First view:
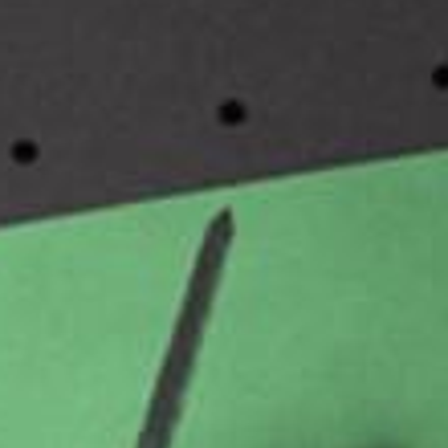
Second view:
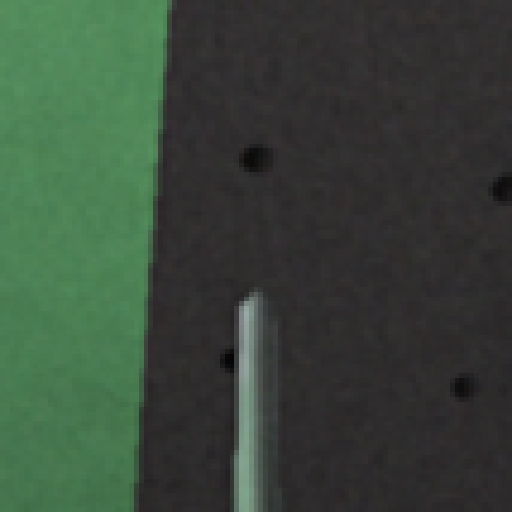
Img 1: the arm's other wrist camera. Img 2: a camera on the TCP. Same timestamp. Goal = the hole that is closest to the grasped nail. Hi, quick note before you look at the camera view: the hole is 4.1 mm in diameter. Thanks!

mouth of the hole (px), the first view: x=232, y=113
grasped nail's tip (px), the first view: x=228, y=207
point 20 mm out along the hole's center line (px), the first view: x=230, y=189
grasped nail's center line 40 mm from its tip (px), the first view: x=163, y=414
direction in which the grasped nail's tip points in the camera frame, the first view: [0.18, -0.60, 0.78]
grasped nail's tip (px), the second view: x=258, y=290
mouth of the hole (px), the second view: x=257, y=160
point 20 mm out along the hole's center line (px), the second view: x=245, y=251
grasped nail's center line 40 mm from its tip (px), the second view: x=257, y=495
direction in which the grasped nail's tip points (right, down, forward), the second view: [-0.04, -0.51, 0.86]
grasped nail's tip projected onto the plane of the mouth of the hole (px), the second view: x=273, y=163
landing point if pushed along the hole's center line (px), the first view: x=230, y=100
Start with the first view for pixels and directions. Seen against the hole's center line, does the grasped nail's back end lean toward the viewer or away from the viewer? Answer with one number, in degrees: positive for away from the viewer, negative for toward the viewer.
-1
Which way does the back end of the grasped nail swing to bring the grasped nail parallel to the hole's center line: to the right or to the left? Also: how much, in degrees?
right, 9 deg
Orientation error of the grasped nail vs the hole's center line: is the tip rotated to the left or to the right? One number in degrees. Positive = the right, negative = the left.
9
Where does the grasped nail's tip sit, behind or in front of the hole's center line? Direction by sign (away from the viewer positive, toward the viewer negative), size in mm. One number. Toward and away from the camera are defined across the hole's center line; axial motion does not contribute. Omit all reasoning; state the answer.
-1.9
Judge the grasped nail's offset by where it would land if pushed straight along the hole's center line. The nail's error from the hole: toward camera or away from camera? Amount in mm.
Toward camera, 1.9 mm.
